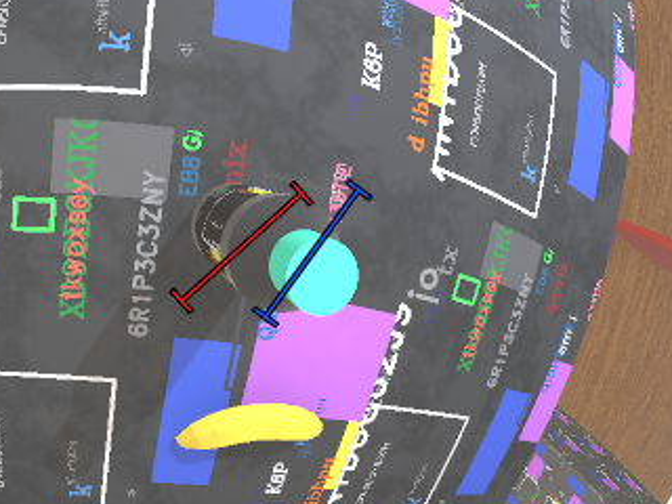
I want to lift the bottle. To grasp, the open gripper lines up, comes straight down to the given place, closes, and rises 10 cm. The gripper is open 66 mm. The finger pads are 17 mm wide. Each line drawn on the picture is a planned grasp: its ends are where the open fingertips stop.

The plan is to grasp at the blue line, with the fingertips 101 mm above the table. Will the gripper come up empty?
No
